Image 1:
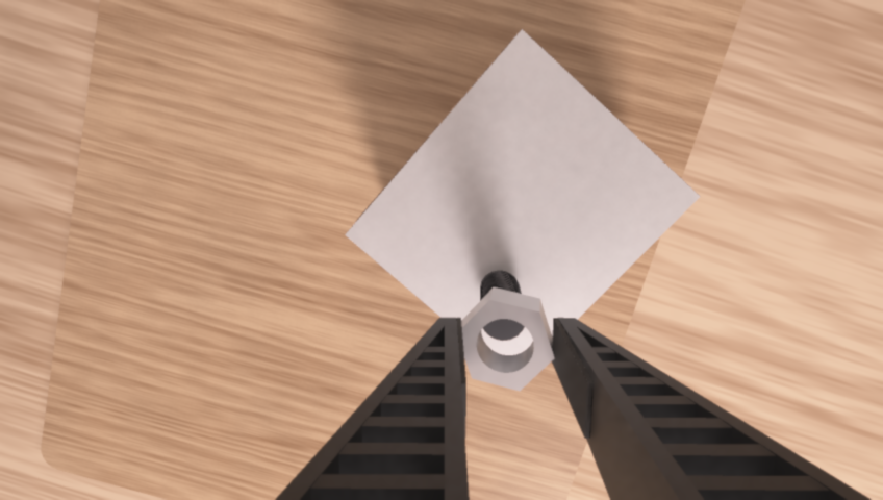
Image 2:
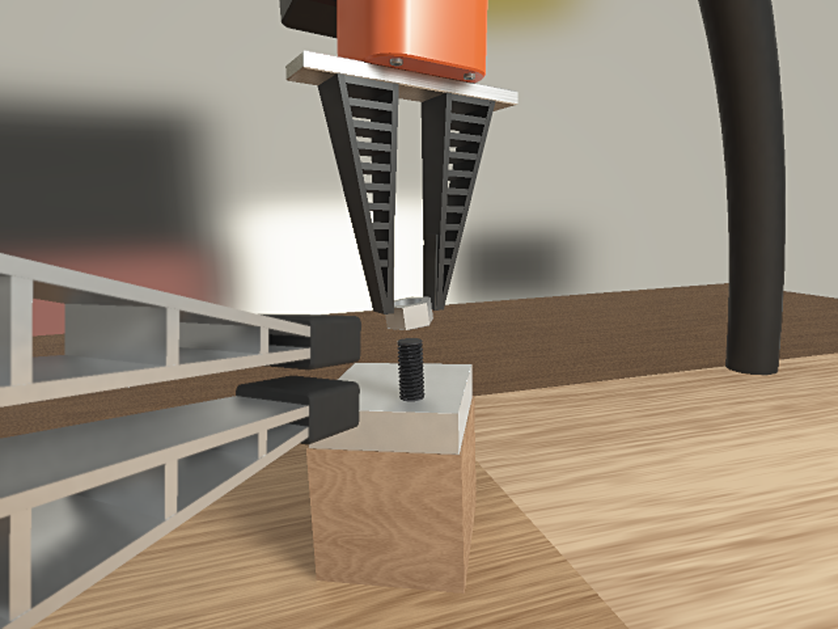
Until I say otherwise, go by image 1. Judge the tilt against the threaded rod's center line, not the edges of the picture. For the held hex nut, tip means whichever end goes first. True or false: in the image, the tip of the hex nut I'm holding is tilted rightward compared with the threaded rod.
True
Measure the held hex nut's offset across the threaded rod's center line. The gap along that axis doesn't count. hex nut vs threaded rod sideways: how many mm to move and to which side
0.8 mm, left
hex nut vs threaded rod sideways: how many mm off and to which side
0.8 mm, right
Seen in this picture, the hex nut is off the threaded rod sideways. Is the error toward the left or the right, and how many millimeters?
Toward the right, 0.8 mm
